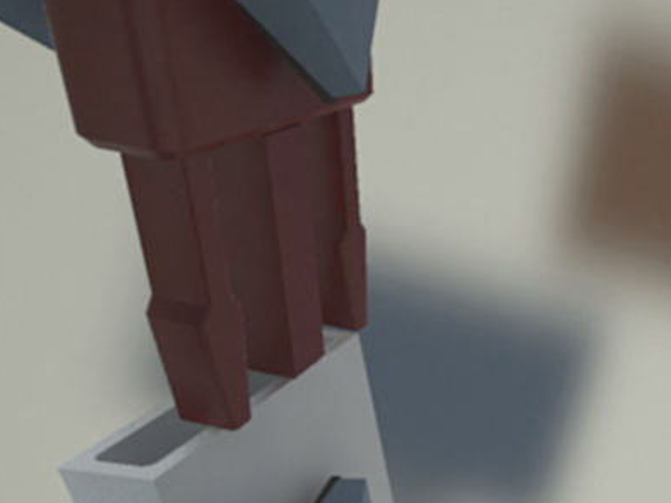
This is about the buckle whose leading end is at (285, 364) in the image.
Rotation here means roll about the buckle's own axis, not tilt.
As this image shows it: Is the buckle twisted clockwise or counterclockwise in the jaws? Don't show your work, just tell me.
Counterclockwise
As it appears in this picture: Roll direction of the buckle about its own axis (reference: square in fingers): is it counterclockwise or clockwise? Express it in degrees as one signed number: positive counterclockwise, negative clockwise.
2.8
